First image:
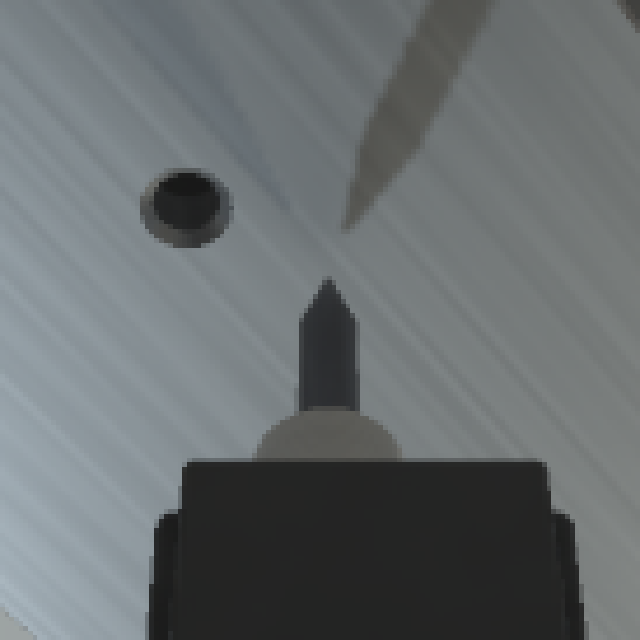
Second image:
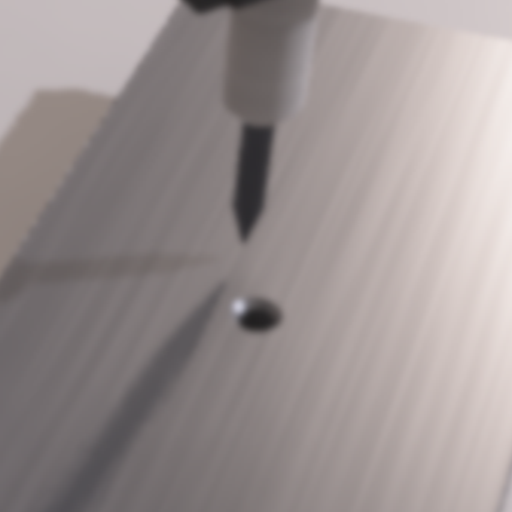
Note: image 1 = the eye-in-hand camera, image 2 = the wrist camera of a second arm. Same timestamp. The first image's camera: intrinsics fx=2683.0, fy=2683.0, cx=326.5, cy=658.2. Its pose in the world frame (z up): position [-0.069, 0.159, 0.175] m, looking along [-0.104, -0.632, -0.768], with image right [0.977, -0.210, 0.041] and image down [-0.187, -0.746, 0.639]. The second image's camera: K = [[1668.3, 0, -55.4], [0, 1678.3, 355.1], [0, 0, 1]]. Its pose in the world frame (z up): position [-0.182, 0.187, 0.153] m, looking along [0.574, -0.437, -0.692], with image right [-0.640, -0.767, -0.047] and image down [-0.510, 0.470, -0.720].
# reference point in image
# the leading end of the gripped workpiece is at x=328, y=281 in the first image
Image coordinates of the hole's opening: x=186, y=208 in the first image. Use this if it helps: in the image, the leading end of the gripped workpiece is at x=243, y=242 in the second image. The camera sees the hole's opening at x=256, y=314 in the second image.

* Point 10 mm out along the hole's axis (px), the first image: x=186, y=288
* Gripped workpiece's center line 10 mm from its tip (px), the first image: x=328, y=364
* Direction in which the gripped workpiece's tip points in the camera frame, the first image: [0.00, -0.64, 0.77]
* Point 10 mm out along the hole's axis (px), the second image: x=263, y=249
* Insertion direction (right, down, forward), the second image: [0.05, 0.72, 0.69]
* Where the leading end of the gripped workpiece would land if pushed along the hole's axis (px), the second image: x=242, y=257
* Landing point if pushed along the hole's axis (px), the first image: x=326, y=263

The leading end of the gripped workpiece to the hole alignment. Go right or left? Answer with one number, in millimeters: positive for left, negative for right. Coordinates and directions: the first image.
9.2

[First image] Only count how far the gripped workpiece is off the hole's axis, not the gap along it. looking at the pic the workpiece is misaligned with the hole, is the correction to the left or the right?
to the left

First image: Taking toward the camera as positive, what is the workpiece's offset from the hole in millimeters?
-4.6 mm

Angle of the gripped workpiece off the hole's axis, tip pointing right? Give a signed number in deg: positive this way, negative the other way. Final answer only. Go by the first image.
2

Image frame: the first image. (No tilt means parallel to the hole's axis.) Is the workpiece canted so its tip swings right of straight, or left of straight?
Right
